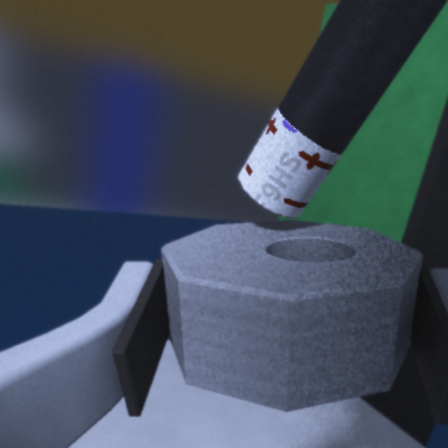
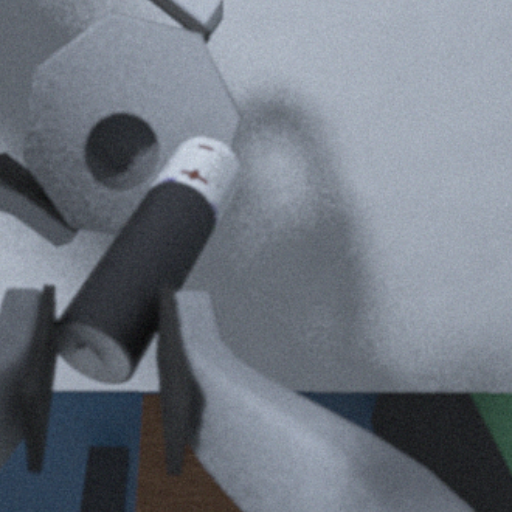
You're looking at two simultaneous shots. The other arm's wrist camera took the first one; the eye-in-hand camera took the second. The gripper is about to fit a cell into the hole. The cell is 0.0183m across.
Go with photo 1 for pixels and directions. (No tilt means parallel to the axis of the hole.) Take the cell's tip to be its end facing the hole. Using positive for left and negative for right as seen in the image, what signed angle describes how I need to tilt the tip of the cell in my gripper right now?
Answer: -31°
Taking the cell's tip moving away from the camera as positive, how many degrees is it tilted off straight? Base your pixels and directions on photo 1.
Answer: 12°
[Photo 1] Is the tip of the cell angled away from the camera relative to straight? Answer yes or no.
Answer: yes
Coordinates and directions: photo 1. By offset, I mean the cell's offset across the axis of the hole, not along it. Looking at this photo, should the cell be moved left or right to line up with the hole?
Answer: It should be moved right.
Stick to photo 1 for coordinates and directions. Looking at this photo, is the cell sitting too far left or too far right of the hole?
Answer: It's sitting too far left.
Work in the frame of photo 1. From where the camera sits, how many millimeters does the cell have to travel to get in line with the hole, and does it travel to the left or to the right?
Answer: 10.1 mm, to the right
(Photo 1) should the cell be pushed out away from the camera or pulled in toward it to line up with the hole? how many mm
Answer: pulled in toward the camera, 19.1 mm
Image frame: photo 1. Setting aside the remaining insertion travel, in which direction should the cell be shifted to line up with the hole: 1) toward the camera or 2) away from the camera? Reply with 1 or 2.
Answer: 1
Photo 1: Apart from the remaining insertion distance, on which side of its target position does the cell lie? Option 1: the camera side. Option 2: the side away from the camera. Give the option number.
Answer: 2
